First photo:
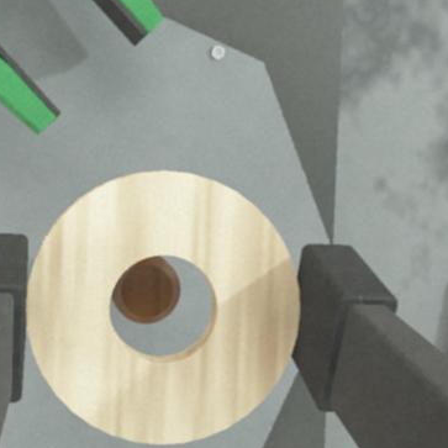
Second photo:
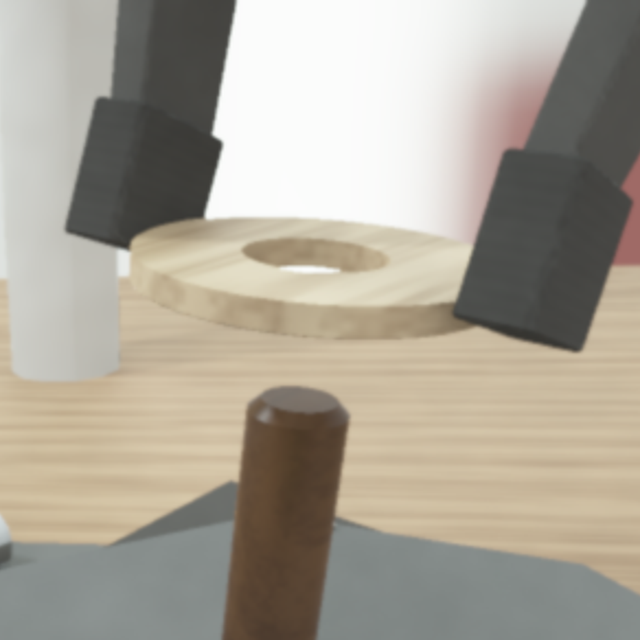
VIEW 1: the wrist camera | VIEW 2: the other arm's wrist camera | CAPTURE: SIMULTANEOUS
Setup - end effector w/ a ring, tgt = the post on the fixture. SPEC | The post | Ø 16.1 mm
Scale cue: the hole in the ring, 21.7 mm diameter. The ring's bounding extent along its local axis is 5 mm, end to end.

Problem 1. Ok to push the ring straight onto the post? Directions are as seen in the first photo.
Yes. It's lined up and straight, so guide it straight on.
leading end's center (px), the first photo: (159, 304)
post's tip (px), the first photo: (147, 291)
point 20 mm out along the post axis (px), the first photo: (161, 310)
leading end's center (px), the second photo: (311, 285)
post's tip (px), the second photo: (299, 398)
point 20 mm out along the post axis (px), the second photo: (316, 271)
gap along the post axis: 18.2 mm
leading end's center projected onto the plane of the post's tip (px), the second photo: (296, 400)
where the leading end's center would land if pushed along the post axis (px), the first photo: (147, 287)
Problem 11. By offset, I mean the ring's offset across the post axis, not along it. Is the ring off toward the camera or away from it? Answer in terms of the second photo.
toward
